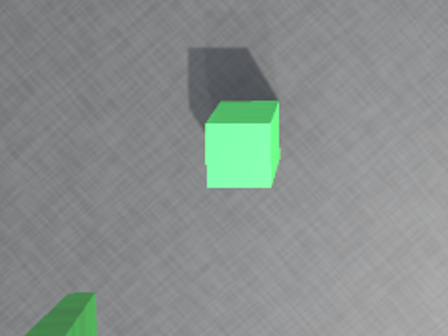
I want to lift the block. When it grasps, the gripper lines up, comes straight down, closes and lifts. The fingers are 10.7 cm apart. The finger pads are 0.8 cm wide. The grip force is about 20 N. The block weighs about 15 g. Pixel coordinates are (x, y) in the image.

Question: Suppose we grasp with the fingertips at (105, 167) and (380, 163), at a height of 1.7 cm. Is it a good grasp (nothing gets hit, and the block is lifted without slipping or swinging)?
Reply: Yes.
